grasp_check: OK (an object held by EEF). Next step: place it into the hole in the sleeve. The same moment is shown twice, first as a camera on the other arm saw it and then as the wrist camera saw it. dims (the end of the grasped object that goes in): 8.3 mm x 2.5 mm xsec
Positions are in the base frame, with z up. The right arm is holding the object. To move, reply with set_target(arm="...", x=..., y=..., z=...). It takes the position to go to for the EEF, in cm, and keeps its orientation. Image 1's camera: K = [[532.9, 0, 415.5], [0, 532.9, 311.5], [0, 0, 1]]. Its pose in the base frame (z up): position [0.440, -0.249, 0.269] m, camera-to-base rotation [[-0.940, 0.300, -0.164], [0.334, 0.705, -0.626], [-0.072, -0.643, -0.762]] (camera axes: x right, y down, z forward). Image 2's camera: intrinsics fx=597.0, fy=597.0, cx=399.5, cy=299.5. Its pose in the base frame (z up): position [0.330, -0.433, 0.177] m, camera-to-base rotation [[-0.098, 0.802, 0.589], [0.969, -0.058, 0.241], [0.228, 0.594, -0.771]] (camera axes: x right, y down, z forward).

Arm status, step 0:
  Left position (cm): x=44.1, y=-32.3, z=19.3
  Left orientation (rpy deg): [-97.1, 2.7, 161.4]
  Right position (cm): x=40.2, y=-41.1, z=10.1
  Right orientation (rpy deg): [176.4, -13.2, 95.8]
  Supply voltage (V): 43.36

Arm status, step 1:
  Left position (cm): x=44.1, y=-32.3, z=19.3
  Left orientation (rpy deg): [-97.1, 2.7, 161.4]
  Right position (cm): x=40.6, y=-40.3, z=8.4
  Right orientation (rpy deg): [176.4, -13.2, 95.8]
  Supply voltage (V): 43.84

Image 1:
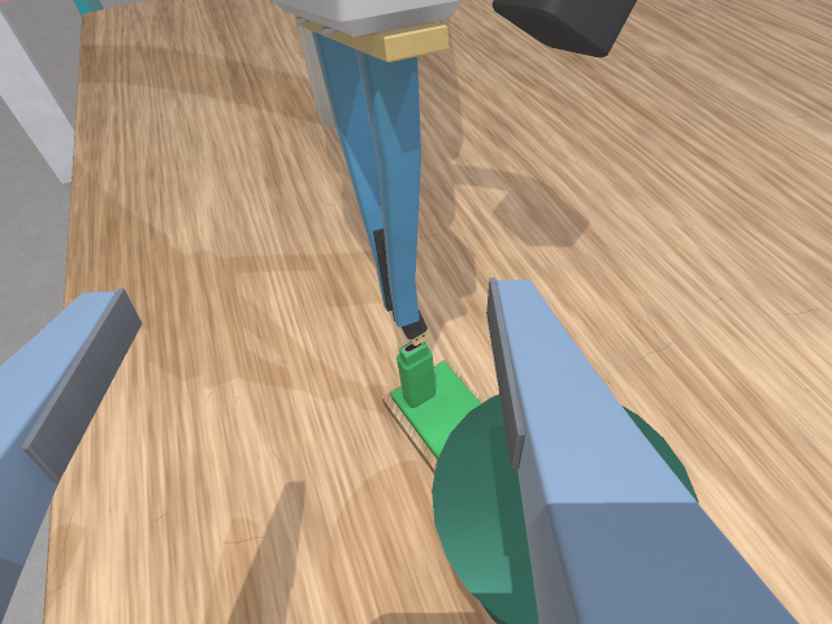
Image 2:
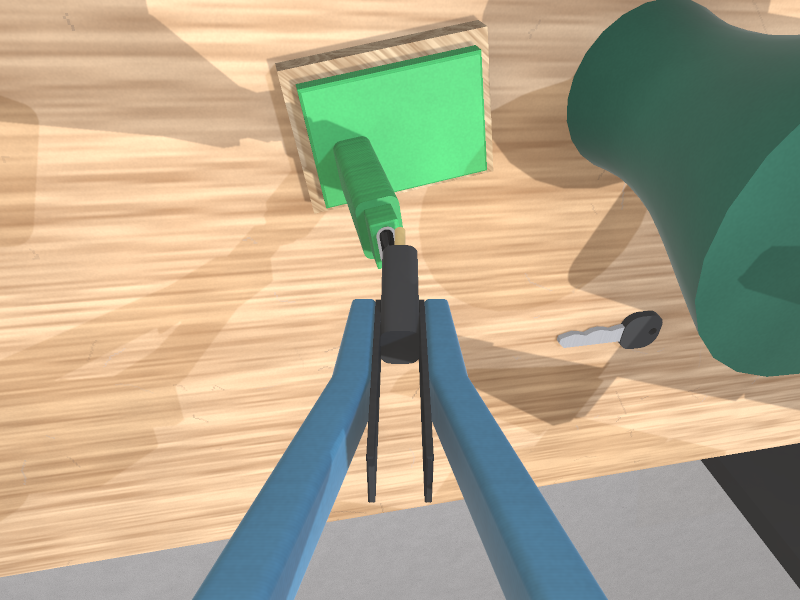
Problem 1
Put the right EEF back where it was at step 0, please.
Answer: set_target(arm="right", x=40.2, y=-41.1, z=10.1)
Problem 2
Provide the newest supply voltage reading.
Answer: 43.84 V
